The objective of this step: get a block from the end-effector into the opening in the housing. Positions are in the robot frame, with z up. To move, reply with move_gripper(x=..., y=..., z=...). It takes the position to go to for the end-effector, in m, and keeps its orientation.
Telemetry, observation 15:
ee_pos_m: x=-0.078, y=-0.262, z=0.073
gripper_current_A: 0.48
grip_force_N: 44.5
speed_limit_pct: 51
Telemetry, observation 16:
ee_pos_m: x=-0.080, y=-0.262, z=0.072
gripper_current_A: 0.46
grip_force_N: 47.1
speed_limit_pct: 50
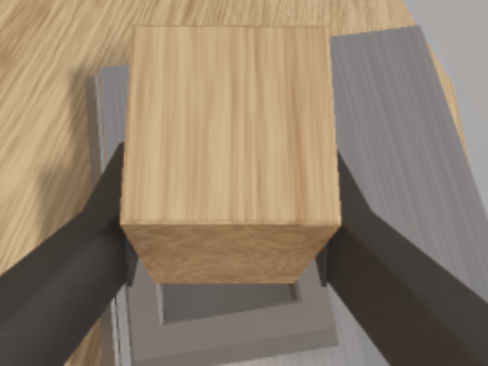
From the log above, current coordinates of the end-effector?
x=-0.080, y=-0.262, z=0.072
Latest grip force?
47.1 N
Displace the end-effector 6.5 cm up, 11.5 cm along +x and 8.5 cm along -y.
move_gripper(x=0.035, y=-0.347, z=0.137)
